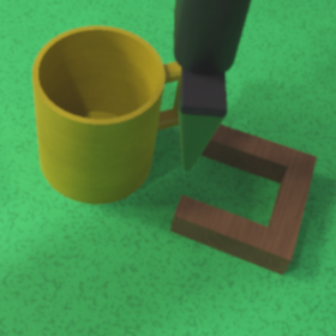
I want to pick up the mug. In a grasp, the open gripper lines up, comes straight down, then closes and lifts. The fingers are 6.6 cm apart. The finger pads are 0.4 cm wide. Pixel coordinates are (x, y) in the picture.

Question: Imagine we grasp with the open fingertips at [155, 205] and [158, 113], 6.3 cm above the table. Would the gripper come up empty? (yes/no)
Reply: yes
